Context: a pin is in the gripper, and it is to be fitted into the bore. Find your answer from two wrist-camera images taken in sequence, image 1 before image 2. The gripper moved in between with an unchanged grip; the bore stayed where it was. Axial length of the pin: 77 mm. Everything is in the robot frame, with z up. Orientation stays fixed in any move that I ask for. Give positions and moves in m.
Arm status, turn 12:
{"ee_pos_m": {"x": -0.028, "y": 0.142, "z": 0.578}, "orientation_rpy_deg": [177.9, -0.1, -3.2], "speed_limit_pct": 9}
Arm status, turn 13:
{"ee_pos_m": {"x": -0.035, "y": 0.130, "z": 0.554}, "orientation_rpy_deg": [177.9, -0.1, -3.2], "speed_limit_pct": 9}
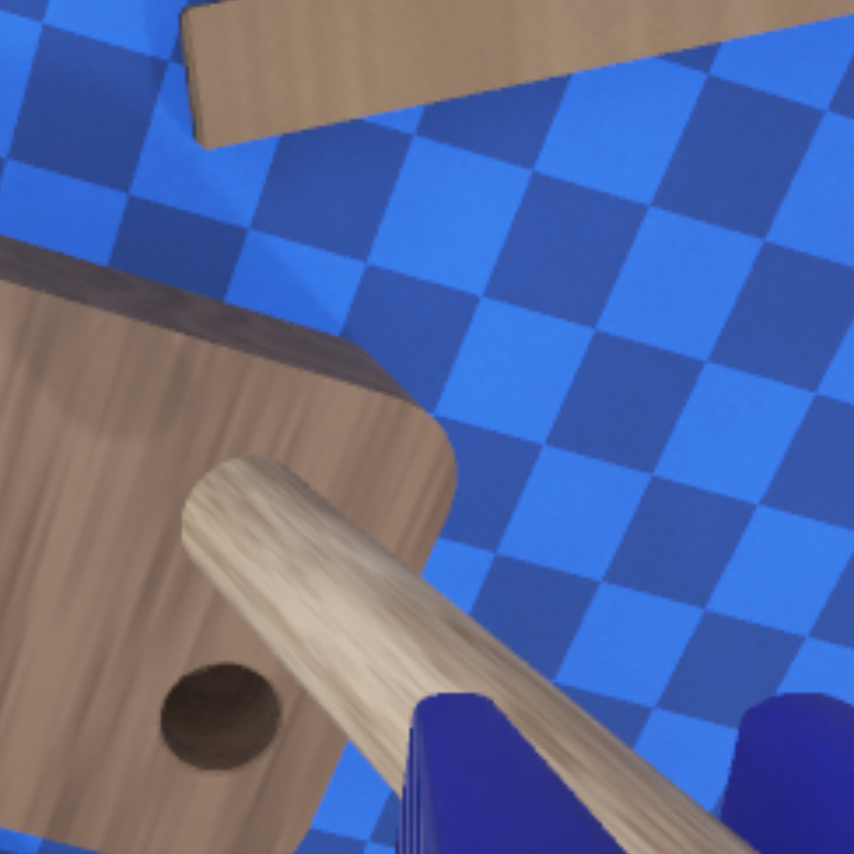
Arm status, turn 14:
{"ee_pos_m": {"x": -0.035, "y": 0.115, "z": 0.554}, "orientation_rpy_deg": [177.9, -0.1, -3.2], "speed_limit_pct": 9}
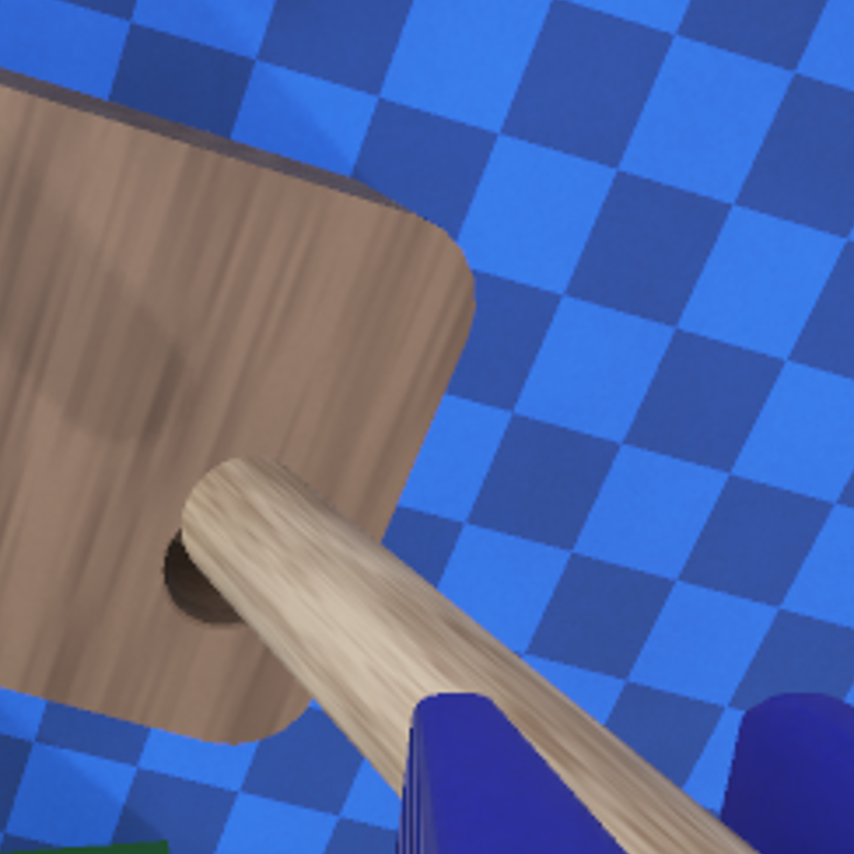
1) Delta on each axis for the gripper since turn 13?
{"x": 0.000, "y": -0.015, "z": 0.000}
